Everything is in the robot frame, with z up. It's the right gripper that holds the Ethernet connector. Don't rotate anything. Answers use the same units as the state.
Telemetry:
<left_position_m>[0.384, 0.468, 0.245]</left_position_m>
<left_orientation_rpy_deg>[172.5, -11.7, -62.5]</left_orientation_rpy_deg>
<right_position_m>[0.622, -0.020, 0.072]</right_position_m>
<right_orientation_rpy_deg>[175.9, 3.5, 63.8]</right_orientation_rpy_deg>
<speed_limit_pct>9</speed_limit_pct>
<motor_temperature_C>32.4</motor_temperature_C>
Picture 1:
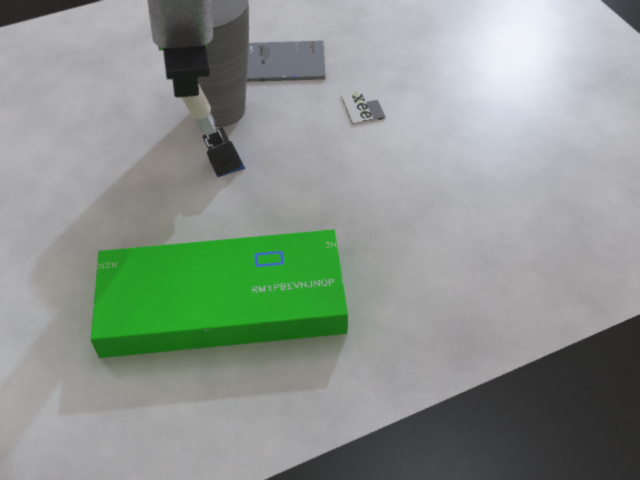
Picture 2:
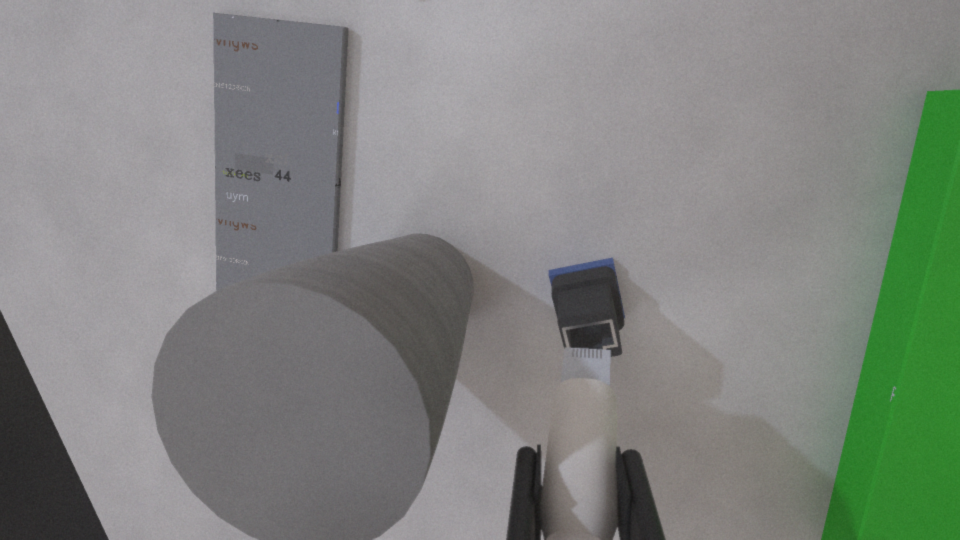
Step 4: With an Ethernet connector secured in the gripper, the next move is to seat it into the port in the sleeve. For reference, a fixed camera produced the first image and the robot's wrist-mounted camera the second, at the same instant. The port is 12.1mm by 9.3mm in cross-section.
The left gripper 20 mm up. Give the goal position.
[0.384, 0.468, 0.265]
